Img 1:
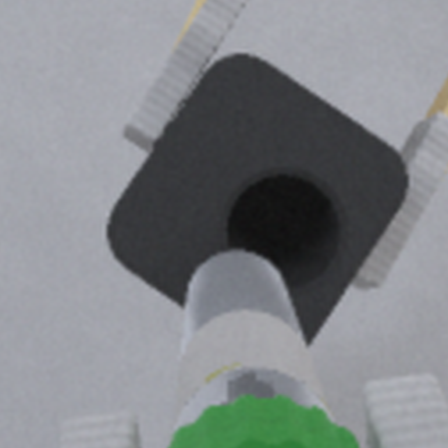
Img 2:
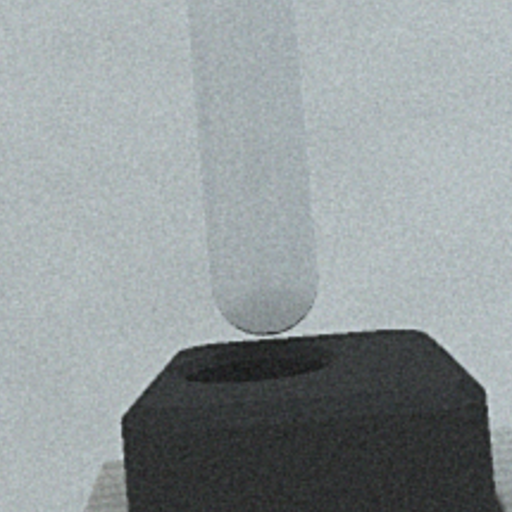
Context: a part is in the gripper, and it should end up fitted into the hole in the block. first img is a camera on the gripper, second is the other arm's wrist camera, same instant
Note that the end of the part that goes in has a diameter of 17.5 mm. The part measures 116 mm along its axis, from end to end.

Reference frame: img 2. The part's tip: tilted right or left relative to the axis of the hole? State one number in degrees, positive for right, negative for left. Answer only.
0
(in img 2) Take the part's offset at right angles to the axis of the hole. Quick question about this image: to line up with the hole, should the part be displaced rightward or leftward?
It should be displaced leftward.
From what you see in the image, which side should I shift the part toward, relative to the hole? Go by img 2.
The left
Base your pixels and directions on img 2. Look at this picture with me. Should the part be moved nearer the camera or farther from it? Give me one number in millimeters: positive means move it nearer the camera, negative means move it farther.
+13.3 mm
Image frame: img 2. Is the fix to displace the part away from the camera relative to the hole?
No
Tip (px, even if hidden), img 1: (235, 293)
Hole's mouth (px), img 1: (283, 233)
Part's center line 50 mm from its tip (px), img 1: (244, 364)
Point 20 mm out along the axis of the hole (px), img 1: (291, 250)
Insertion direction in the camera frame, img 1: [0.00, 0.07, 1.00]
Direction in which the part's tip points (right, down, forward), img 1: [0.00, 0.07, 1.00]
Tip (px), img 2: (268, 333)
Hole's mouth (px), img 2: (255, 362)
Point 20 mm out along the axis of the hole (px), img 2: (243, 221)
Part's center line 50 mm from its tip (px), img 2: (242, 23)
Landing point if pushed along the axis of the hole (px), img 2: (269, 345)
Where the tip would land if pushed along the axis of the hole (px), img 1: (235, 291)
